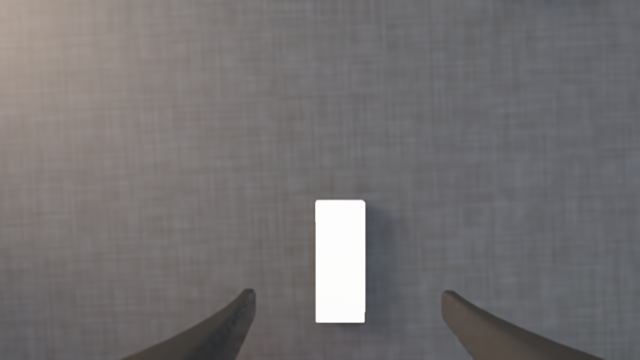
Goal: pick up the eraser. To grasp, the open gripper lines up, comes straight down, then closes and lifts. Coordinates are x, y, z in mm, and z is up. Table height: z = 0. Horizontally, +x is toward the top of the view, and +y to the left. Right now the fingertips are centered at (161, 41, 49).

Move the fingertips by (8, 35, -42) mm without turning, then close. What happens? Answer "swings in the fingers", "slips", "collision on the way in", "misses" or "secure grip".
collision on the way in

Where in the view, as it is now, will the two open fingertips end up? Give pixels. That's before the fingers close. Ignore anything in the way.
(197, 257) and (343, 258)
